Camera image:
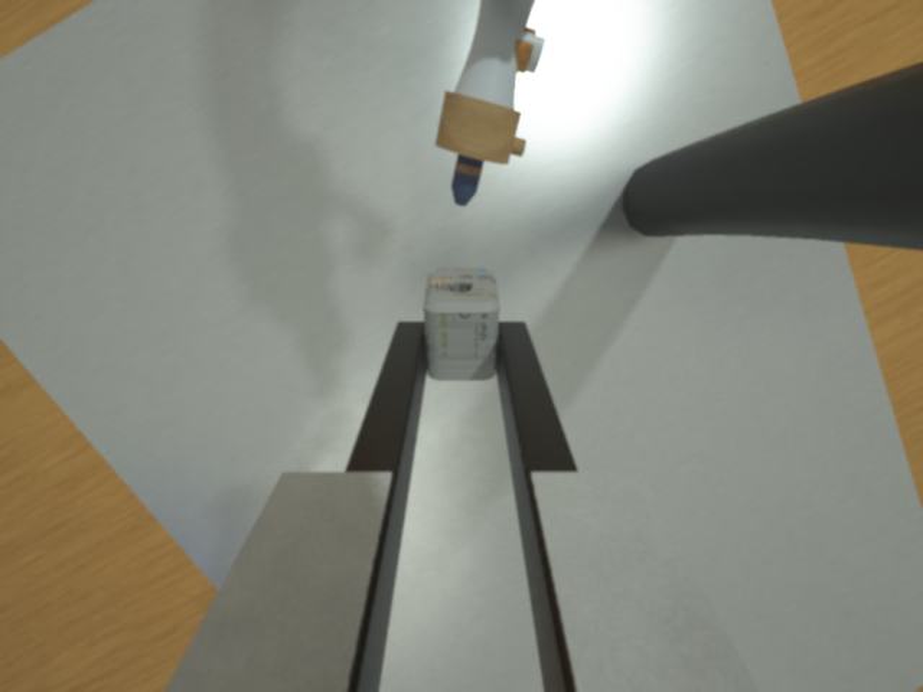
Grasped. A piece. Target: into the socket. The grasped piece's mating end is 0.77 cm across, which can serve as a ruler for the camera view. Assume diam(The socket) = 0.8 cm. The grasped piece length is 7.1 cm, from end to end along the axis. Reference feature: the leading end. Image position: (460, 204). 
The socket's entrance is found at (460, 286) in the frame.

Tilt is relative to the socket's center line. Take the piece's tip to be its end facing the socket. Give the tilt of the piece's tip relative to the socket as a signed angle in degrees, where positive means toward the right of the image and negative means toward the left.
-14°
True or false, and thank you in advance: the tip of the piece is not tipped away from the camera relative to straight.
True
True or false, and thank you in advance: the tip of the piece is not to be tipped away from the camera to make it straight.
False
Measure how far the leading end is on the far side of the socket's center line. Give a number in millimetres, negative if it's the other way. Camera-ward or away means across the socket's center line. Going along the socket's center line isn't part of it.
-0.1
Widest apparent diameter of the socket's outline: 23 px
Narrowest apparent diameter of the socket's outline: 11 px
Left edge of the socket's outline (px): (448, 286)
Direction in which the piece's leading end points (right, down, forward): [-0.23, 0.85, 0.48]
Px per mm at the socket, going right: 3.0
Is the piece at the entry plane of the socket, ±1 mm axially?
No
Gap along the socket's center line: 27.4 mm
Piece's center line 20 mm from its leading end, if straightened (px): (460, 130)
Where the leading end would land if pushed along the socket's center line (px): (460, 287)
